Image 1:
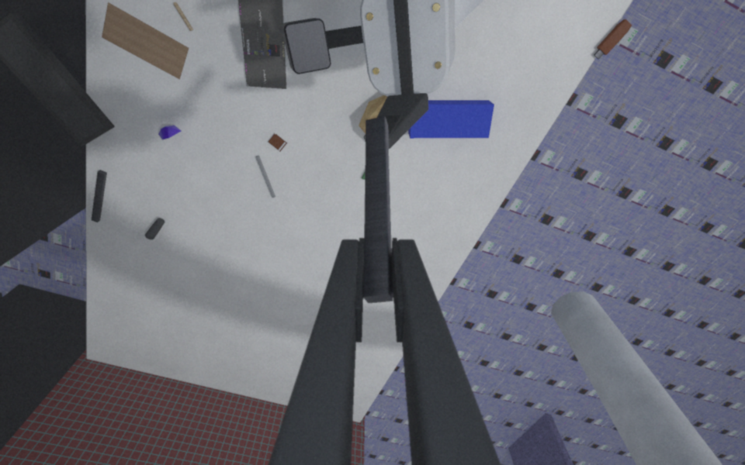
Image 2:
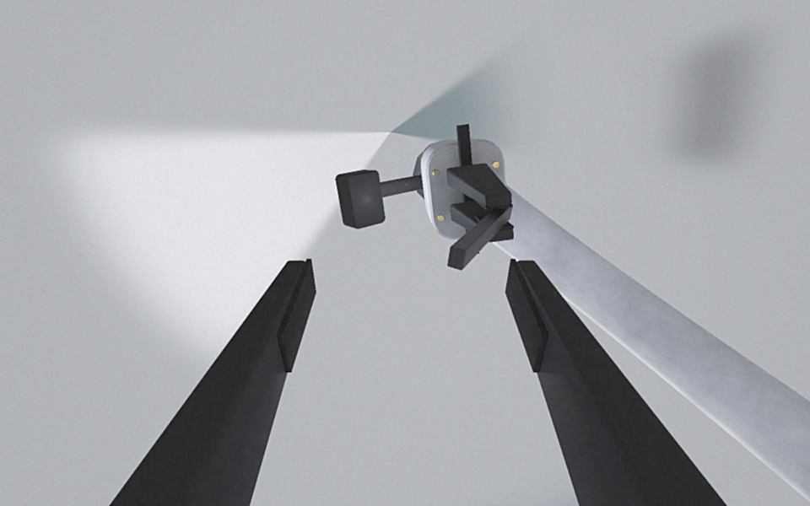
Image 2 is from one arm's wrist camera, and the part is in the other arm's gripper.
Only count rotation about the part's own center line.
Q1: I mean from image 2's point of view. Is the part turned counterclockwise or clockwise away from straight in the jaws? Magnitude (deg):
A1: clockwise, 15°
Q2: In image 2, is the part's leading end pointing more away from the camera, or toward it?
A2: toward
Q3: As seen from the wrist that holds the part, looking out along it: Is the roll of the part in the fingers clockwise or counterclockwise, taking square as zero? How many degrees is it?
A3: counterclockwise, 15°
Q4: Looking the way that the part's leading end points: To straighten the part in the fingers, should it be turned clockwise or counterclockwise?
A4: clockwise
